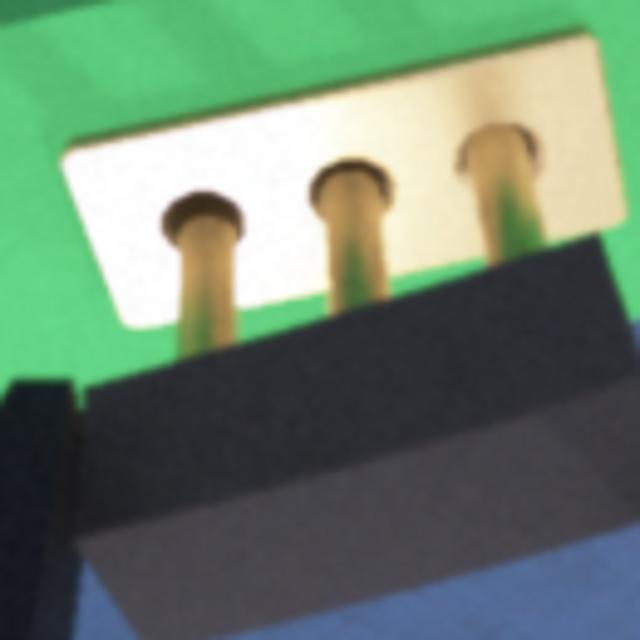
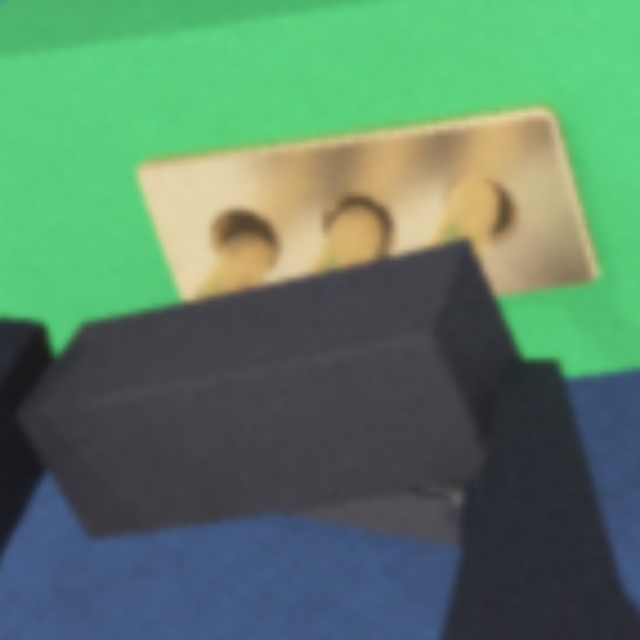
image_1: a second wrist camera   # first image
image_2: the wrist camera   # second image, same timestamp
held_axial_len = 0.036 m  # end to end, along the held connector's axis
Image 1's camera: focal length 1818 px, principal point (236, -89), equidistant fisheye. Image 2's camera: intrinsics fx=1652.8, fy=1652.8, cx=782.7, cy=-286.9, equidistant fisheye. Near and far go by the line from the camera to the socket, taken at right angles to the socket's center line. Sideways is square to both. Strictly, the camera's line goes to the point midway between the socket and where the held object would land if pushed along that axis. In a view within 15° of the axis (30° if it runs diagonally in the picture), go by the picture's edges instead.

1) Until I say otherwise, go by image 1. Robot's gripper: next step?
Turn the held connector 7° clockwise, as seen from its tail end. Then guide it straight in.
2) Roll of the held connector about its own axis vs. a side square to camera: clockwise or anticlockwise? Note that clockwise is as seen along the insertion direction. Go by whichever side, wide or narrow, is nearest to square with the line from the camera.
Anticlockwise
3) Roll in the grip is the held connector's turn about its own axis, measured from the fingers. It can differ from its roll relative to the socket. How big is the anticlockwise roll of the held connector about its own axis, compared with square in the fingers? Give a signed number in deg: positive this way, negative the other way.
18
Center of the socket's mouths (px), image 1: (350, 193)
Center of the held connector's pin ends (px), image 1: (350, 195)
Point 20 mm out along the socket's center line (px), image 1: (366, 362)
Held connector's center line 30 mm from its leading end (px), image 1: (374, 465)
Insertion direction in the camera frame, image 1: [0.00, -0.46, 0.89]
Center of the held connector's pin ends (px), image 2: (359, 228)
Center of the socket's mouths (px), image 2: (359, 228)
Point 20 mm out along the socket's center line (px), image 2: (301, 339)
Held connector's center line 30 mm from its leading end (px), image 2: (267, 405)
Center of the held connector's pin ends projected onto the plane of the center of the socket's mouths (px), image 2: (360, 227)
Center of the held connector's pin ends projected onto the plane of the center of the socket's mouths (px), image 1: (350, 194)
